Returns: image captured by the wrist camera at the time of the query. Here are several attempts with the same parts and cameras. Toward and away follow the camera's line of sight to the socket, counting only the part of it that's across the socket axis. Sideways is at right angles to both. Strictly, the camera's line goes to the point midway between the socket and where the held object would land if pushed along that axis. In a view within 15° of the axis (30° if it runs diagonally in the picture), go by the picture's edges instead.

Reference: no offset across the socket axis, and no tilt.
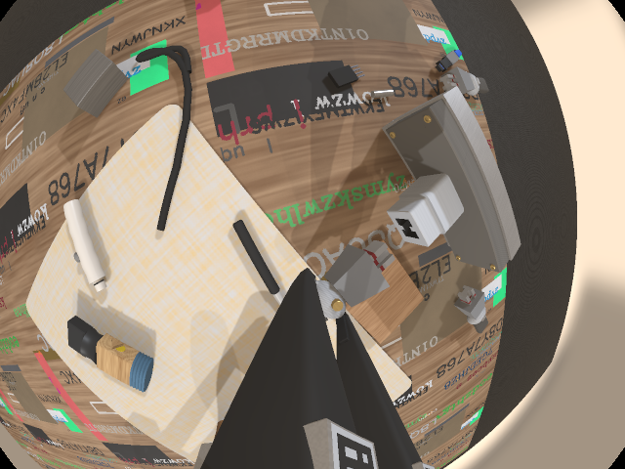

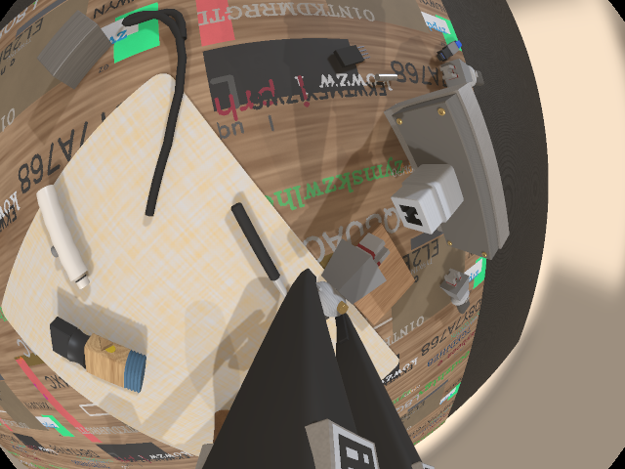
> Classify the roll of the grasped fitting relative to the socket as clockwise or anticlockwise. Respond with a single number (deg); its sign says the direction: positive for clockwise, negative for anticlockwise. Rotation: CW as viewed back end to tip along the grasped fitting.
12.5
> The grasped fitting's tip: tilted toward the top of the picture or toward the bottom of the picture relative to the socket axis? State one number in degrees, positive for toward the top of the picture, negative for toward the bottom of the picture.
5.3
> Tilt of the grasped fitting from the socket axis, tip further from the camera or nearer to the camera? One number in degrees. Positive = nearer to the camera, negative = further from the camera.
2.9
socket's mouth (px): x=410, y=215
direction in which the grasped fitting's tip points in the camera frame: [0.69, -0.71, 0.12]
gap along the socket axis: 29 mm

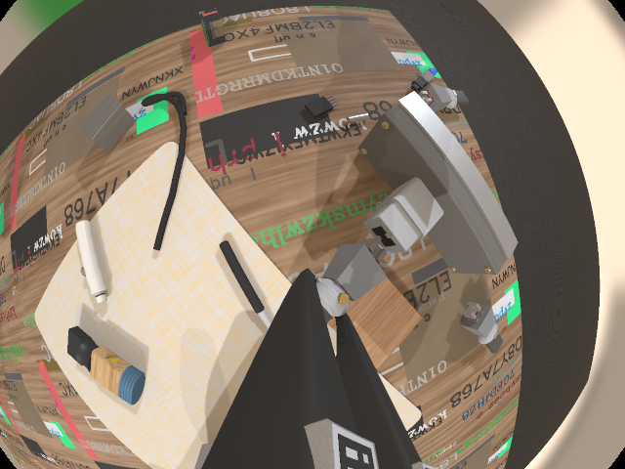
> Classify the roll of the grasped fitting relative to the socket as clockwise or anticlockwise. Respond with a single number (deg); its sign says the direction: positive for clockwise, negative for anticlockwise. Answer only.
12.7
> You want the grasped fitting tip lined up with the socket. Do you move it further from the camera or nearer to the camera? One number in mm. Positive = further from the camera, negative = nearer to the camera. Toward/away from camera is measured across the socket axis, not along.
-9
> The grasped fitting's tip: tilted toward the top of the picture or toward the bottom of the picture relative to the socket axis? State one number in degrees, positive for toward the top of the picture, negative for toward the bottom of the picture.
4.8
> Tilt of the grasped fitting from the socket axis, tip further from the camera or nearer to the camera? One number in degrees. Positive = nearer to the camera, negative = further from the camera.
-9.4
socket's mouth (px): x=383, y=236
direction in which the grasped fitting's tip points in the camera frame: [0.68, -0.64, 0.35]
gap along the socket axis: 4 mm

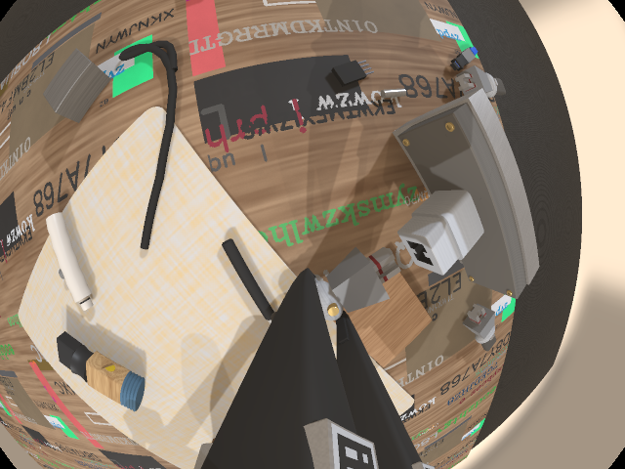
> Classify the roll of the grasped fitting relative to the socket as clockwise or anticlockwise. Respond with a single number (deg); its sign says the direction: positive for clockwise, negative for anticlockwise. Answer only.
3.1
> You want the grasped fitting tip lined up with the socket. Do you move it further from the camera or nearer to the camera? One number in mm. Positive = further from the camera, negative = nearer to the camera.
-10
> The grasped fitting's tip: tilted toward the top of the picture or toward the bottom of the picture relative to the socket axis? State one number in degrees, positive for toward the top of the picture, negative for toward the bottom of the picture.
-8.4
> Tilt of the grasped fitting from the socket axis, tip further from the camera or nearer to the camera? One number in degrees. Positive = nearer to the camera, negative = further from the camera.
5.2
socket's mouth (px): x=419, y=252
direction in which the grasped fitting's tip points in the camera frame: [0.84, -0.53, -0.04]
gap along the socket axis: 11 mm

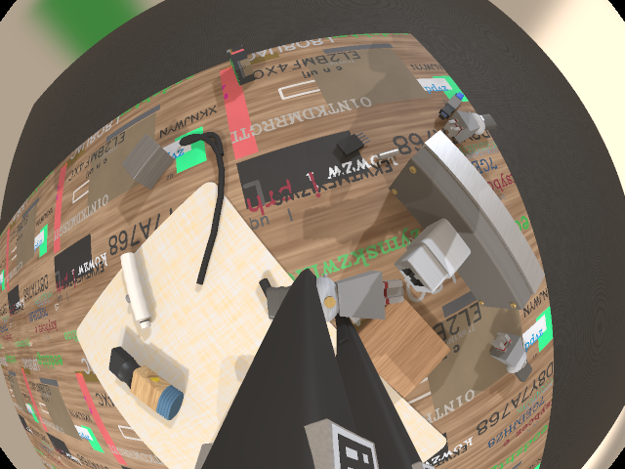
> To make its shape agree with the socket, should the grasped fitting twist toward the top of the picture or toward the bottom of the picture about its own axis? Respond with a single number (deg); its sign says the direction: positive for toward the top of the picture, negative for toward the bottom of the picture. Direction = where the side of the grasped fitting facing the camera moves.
3.6
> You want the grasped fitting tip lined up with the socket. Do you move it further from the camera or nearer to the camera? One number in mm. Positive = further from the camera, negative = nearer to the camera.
7
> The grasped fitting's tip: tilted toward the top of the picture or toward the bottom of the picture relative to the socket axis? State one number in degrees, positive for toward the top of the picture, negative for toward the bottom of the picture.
-33.1
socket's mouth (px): x=412, y=277
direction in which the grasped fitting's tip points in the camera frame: [1.00, -0.08, 0.02]
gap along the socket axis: 14 mm

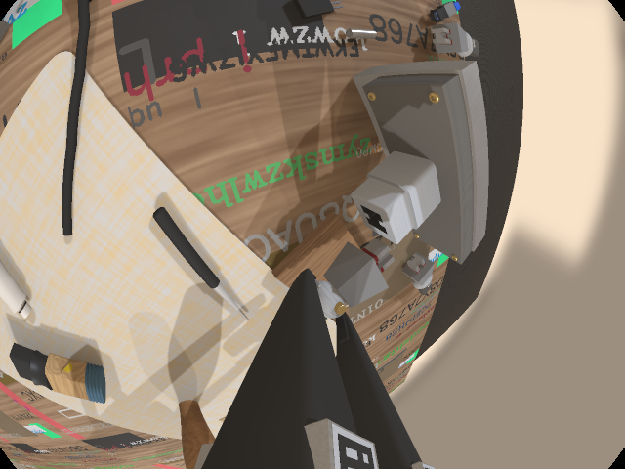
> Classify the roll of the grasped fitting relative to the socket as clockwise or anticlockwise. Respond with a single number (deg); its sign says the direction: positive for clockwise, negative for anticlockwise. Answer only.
-10.3
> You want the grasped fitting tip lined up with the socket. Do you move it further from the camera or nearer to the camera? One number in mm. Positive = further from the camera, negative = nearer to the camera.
-21
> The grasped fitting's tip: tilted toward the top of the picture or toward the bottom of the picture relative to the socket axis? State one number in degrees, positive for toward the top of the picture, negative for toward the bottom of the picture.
-2.4
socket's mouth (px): x=374, y=219
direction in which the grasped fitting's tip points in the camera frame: [0.77, -0.63, 0.11]
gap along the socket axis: 1 mm

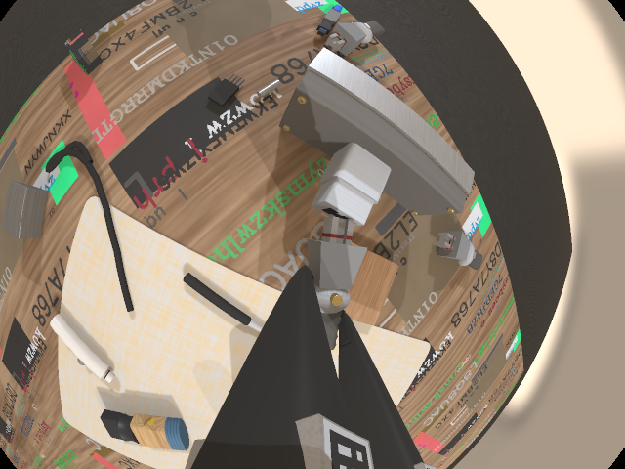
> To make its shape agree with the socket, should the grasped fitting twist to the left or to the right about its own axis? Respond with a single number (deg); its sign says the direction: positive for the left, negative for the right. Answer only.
0.0
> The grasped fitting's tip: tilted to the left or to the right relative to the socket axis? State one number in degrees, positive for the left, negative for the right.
17.8
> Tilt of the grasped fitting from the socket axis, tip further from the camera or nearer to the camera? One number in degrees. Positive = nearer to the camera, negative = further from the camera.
7.3
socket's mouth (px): x=336, y=215
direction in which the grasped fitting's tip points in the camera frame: [0.14, -0.99, 0.01]
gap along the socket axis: 2 mm

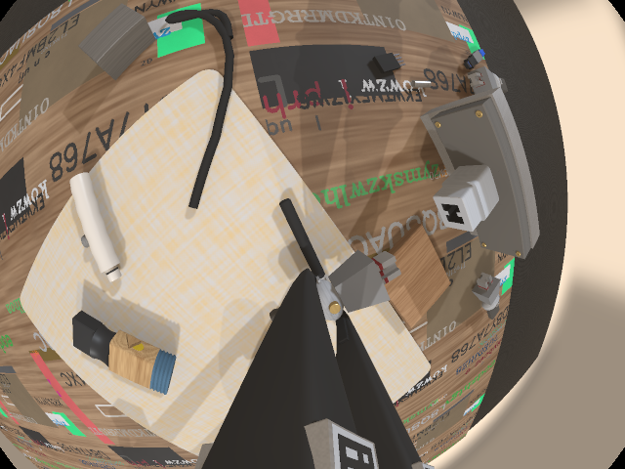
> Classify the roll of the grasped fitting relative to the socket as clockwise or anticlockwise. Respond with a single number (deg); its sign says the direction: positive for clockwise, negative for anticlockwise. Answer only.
-4.0
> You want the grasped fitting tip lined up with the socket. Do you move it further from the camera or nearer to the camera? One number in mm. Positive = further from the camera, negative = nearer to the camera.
-3
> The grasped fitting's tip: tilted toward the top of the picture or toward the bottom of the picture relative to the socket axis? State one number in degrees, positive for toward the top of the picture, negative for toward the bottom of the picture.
-11.3
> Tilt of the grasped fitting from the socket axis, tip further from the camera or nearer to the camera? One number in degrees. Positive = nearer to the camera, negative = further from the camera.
0.3
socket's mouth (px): x=452, y=213
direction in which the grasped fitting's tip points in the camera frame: [0.88, -0.47, 0.05]
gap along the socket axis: 53 mm
